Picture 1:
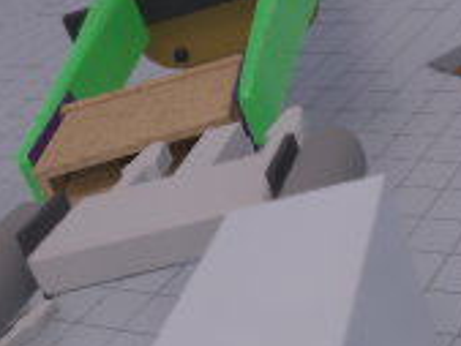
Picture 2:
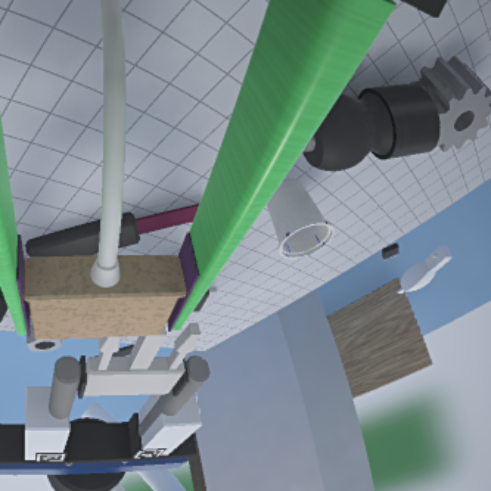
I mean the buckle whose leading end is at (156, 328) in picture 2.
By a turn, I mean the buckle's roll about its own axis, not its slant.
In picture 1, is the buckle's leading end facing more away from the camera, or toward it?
Away
